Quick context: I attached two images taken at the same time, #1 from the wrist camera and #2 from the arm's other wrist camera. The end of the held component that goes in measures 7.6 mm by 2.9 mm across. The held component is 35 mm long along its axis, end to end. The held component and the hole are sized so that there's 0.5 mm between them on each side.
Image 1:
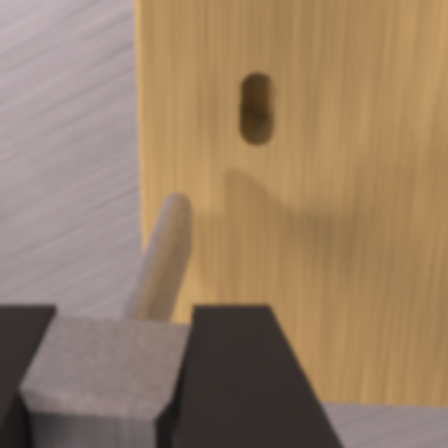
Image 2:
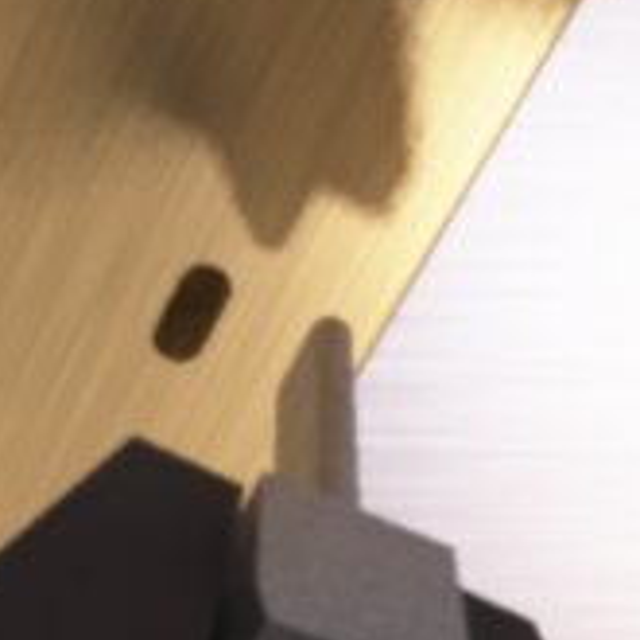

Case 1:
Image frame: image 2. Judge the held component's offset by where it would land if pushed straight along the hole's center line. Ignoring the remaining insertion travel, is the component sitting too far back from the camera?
No.

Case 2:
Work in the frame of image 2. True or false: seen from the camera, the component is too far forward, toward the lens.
True

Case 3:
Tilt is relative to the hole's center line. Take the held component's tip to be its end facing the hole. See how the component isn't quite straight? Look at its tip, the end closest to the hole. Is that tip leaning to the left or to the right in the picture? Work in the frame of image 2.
Left

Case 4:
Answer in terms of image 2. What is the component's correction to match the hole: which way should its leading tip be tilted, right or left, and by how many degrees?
Right, 3 degrees

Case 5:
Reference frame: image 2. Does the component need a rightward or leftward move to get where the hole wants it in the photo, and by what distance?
Leftward, 9.0 mm

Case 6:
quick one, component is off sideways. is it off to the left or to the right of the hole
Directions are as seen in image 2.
to the right
